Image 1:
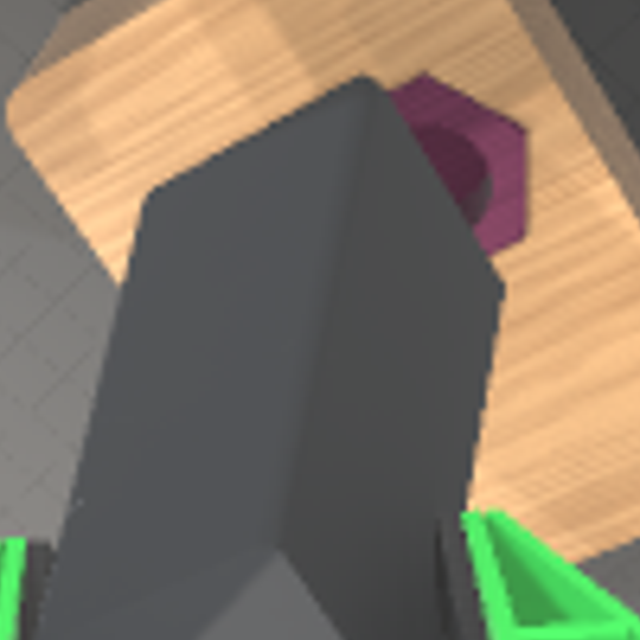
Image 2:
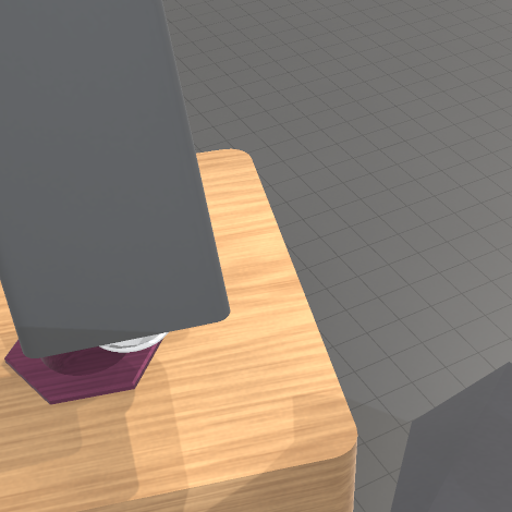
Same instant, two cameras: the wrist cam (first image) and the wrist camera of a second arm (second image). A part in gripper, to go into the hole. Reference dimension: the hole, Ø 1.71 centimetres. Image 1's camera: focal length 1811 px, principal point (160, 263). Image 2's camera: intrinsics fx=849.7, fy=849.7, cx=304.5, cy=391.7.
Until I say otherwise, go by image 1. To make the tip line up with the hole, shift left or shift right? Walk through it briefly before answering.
Tip at (330, 208), hole at (423, 186)
Gap along the axis ≈ 8.4 mm
Pushed straight in, it lands at (336, 180)
Its miss has a component of 86.8 px left
Scale that way ≈ 7.98 px/mm
Offset = 86.8 / 7.98 = 10.9 mm
Answer: right

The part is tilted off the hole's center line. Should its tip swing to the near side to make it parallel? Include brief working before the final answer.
If it were straight, the part would be seen about 26° from end-on
It's seen about 23° from end-on
Its rear end leans 26 - 23 = 3° to the near side, so its tip points to the far side
Answer: yes
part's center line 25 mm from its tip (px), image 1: (312, 296)
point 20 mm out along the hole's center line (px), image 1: (415, 258)
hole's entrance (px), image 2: (85, 342)
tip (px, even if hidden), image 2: (131, 321)
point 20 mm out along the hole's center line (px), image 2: (62, 256)
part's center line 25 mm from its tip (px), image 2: (100, 206)
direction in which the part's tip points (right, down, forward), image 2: [0.03, 0.64, 0.76]
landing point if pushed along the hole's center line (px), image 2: (138, 355)

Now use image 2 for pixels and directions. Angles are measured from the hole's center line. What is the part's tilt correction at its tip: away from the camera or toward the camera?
The tip needs 2° toward the camera.

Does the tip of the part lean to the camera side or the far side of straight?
It leans to the far side, by 2°.
